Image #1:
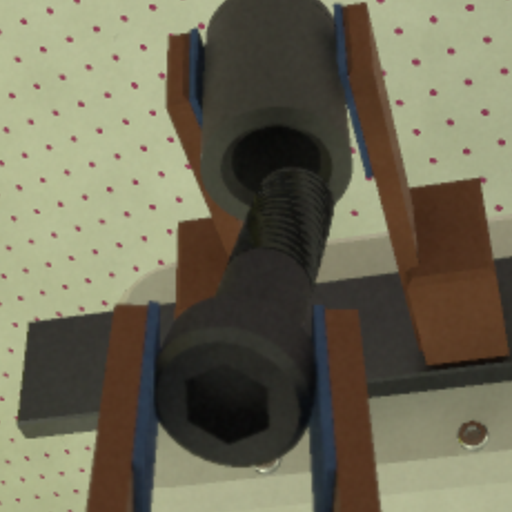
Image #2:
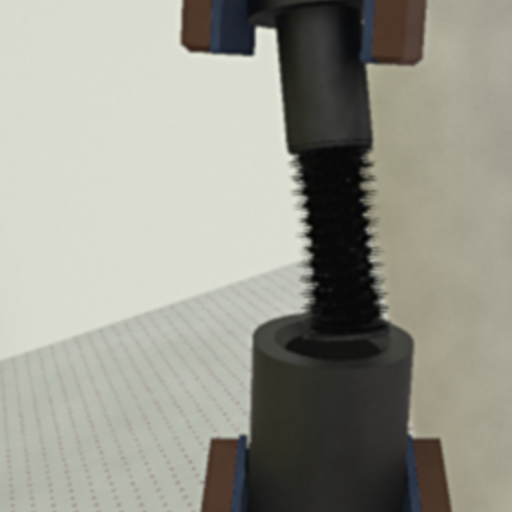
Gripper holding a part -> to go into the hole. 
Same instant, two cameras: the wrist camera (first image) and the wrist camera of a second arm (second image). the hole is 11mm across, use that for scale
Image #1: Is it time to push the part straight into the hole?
Not yet. Swing the part's rear end 10 degrees right and 14 degrees to the far side, pivoting on its leading end. Shift the part 2.2 mm left and 3.8 mm to the near side. Then guide it straight in.
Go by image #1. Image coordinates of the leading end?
(295, 201)
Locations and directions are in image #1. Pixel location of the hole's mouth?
(276, 168)
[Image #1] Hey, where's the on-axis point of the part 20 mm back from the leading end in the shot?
(268, 283)
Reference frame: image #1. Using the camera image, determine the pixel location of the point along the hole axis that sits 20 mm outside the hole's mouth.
(280, 282)
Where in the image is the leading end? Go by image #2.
(347, 337)
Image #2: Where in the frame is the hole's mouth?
(333, 338)
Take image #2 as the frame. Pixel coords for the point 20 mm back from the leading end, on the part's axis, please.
(331, 157)
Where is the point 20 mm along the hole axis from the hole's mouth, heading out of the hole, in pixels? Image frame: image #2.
(341, 167)
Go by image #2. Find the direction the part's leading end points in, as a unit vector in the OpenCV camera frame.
[0.09, 1.00, -0.01]
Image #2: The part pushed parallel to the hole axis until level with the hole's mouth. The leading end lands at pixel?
(347, 352)
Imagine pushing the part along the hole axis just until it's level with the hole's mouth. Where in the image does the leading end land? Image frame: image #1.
(295, 192)
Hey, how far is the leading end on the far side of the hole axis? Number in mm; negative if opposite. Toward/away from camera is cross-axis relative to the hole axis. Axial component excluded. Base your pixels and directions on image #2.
-4.1
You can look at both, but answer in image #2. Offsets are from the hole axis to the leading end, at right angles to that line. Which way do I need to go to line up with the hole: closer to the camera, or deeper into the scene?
Deeper into the scene.
